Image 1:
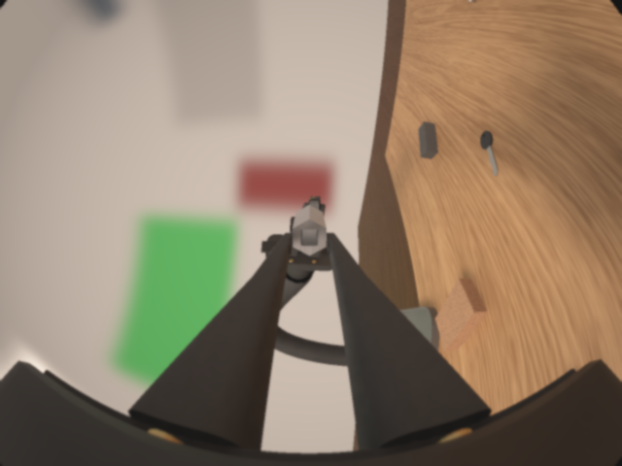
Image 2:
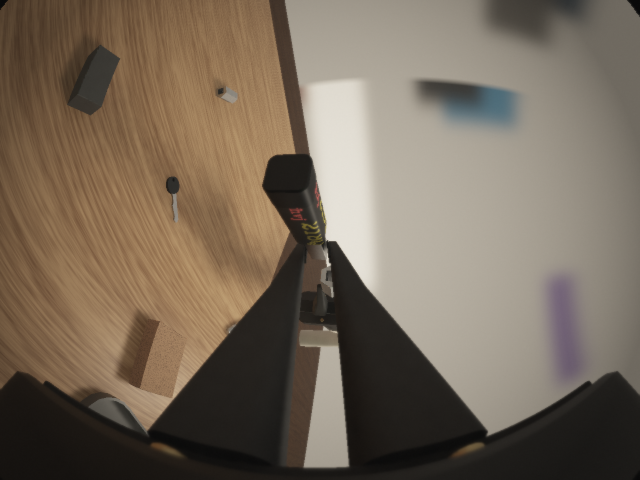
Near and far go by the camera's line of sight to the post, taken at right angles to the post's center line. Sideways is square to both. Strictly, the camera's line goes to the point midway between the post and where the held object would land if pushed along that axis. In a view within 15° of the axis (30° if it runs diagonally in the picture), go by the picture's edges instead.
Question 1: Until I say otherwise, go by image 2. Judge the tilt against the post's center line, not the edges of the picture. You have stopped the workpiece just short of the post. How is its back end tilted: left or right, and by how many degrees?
Left, 5°

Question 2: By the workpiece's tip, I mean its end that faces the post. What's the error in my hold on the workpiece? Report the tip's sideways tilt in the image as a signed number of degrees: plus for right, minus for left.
5°

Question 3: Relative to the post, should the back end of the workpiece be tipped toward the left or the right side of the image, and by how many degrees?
Toward the right side, 5 degrees

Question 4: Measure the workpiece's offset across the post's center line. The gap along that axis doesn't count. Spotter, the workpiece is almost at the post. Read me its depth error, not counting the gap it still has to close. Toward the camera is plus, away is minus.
+1.3 mm

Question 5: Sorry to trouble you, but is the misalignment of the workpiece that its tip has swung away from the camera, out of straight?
Yes

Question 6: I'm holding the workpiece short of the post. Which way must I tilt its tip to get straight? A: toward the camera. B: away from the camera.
A

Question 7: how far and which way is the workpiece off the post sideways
1.5 mm right
